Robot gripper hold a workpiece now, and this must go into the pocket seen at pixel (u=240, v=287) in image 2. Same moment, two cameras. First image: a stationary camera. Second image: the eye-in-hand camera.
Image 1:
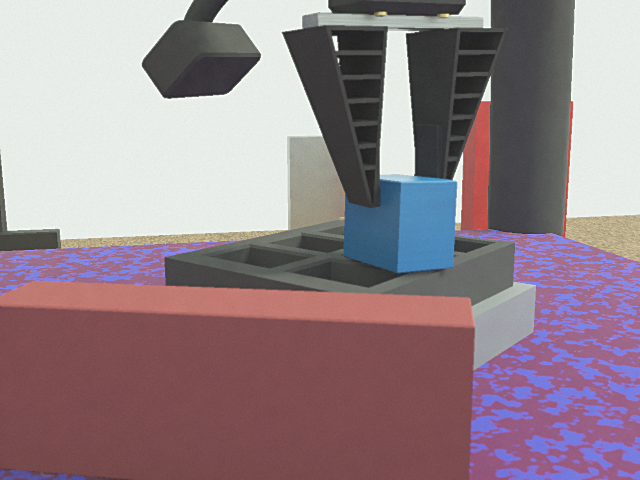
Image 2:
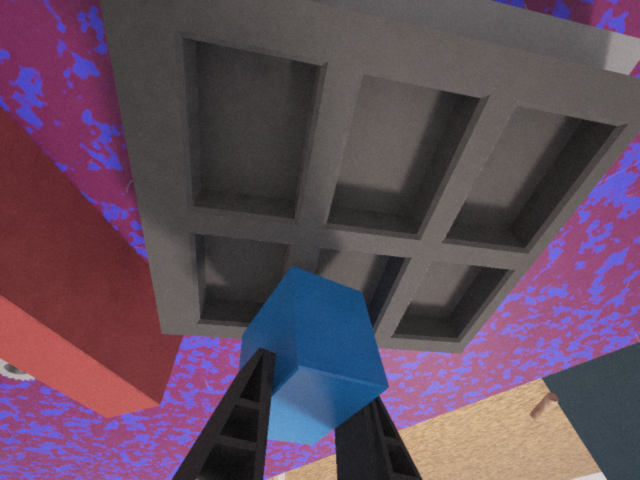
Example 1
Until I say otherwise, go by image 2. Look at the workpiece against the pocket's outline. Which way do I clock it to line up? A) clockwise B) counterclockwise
B
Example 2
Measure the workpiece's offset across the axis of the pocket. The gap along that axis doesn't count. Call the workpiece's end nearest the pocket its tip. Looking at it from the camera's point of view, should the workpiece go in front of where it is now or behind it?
front
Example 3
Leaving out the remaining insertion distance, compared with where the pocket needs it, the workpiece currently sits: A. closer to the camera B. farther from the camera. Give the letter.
B
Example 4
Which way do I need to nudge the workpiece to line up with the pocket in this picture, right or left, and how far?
Left, 24 mm
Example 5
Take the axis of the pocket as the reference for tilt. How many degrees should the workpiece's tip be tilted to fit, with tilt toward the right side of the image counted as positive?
3°
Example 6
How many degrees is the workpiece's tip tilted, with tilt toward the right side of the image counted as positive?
-3°
